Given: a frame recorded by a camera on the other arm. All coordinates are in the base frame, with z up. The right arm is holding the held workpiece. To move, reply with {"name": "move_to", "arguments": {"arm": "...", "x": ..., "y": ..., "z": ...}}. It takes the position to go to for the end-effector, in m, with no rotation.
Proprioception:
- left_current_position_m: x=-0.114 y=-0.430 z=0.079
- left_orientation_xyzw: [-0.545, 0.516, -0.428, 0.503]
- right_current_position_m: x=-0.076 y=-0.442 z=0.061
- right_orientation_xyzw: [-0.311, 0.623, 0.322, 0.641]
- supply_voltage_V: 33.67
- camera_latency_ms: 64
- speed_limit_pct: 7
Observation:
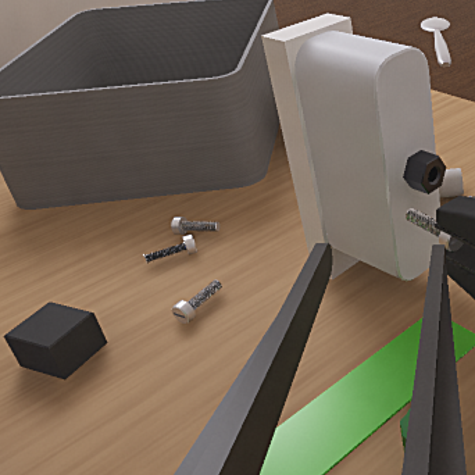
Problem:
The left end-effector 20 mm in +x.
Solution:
{"name": "move_to", "arguments": {"arm": "left", "x": -0.094, "y": -0.430, "z": 0.079}}
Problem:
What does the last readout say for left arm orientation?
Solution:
[-0.545, 0.516, -0.428, 0.503]
